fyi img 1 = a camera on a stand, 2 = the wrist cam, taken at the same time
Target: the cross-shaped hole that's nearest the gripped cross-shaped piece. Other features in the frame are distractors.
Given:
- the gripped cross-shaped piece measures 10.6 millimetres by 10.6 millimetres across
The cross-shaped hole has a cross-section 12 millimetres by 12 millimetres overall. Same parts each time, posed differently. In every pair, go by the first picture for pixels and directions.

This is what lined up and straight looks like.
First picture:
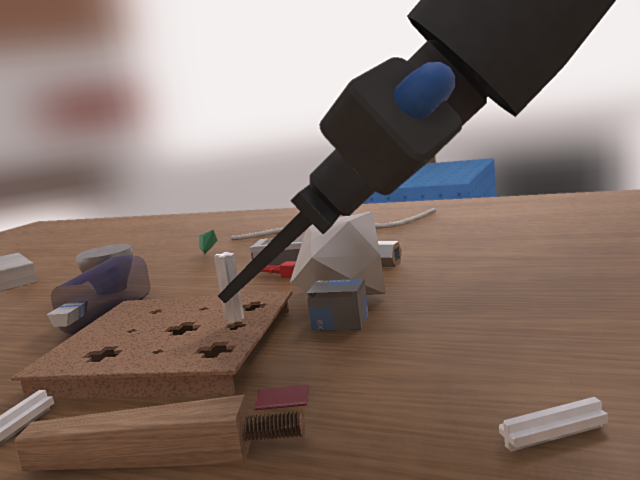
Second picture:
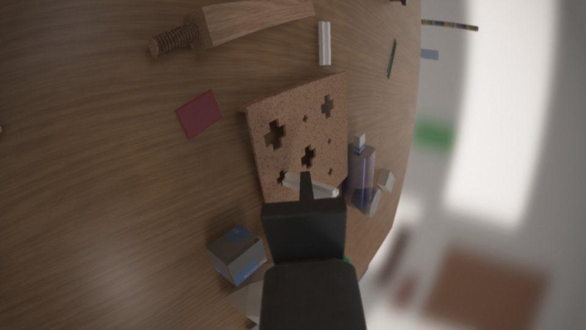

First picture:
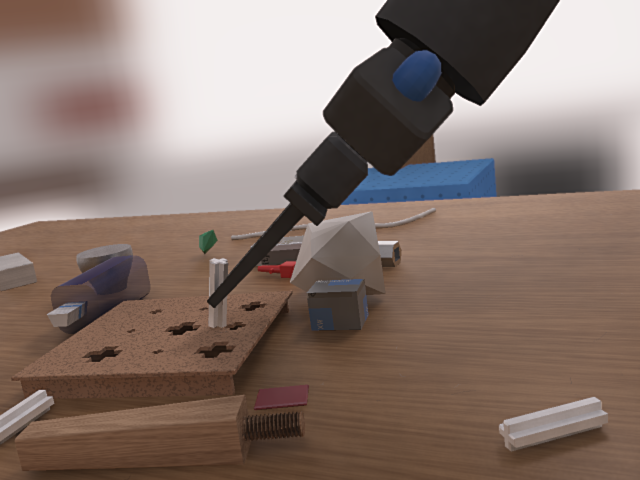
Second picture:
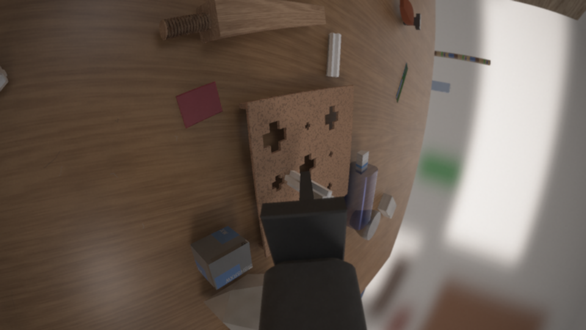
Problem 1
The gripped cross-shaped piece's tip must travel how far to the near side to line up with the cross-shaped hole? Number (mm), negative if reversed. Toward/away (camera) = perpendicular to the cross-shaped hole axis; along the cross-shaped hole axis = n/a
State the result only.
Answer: +3.9
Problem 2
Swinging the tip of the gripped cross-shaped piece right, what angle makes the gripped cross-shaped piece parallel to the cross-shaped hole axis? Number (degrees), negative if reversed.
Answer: +10
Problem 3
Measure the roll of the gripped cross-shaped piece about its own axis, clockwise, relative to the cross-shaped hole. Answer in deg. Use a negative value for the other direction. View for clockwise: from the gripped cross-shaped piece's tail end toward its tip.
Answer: +22
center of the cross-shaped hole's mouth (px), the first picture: (235, 325)
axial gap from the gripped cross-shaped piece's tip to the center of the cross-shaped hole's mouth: 1.1 mm

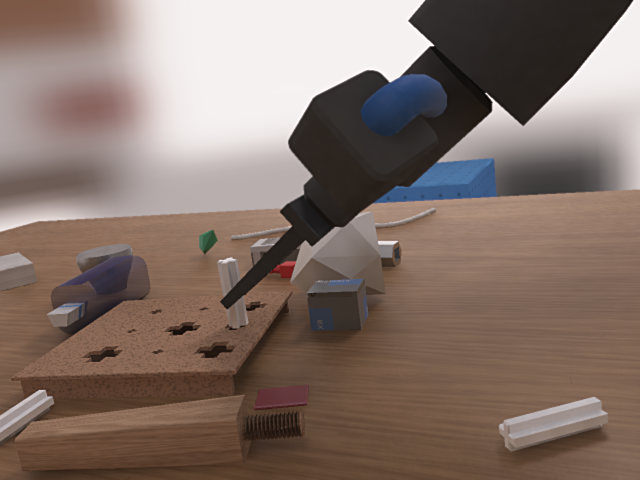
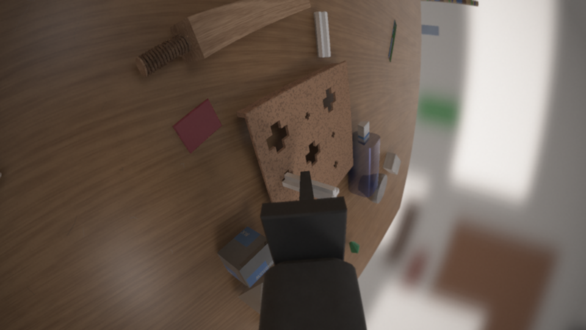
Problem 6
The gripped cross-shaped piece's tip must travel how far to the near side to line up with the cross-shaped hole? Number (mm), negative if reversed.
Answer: -0.8
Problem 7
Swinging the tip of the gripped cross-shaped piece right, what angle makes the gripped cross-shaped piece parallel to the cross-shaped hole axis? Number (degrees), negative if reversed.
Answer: -1
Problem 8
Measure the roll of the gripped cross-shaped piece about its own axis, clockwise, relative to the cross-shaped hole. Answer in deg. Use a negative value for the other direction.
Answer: +1
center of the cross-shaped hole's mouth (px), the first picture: (235, 325)
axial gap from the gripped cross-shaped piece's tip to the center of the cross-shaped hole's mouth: 0.2 mm

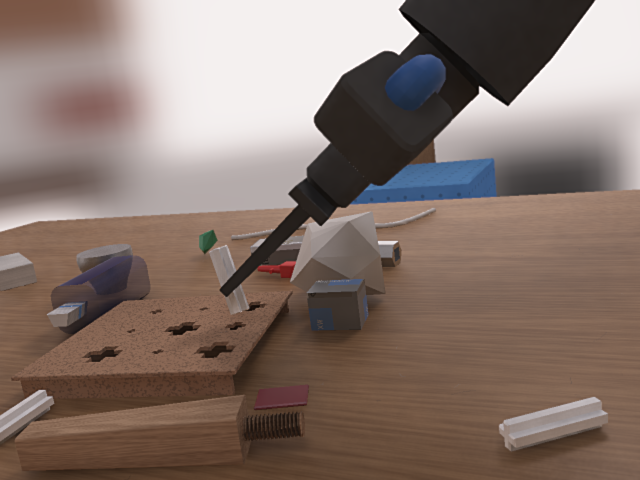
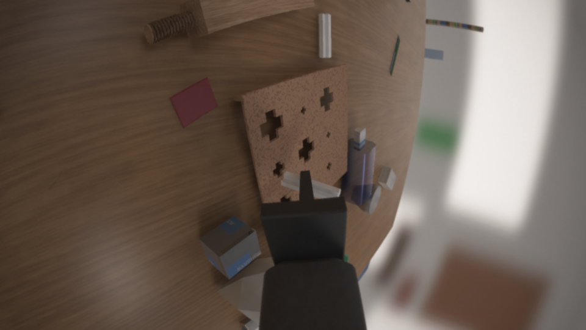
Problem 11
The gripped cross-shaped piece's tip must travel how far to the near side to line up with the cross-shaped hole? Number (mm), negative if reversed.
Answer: +1.9
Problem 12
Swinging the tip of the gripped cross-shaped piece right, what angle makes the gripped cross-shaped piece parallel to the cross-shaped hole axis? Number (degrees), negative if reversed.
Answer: -10
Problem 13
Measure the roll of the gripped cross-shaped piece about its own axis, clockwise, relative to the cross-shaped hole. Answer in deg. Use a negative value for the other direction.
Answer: -4
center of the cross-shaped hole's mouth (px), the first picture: (235, 325)
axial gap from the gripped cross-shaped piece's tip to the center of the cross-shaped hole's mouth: 6.9 mm

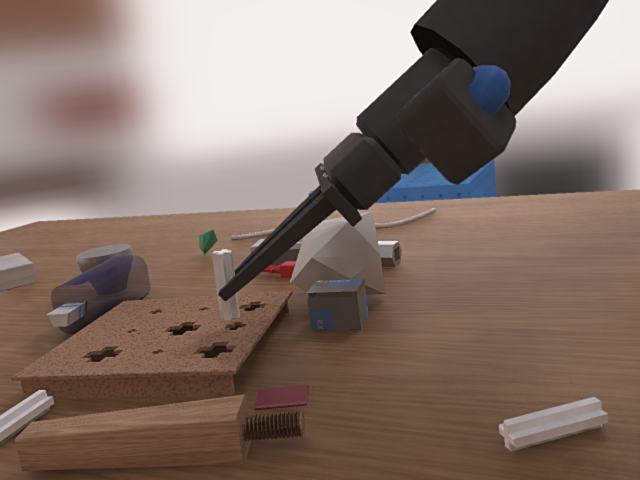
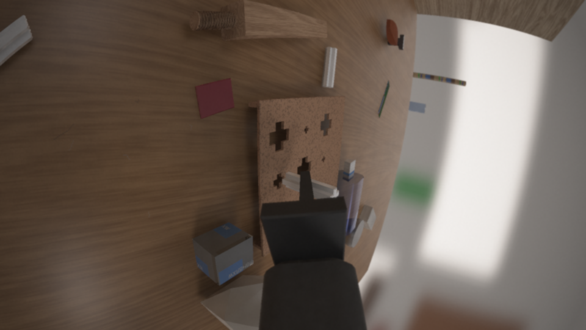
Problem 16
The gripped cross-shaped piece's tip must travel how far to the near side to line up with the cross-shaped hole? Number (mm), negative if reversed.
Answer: -2.6
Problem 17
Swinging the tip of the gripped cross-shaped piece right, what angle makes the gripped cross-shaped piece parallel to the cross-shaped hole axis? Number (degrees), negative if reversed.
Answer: +2
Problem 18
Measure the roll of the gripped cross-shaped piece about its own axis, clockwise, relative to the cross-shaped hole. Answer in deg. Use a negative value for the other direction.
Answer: -1
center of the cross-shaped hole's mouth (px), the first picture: (235, 325)
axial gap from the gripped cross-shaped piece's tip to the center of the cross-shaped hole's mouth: 6.1 mm
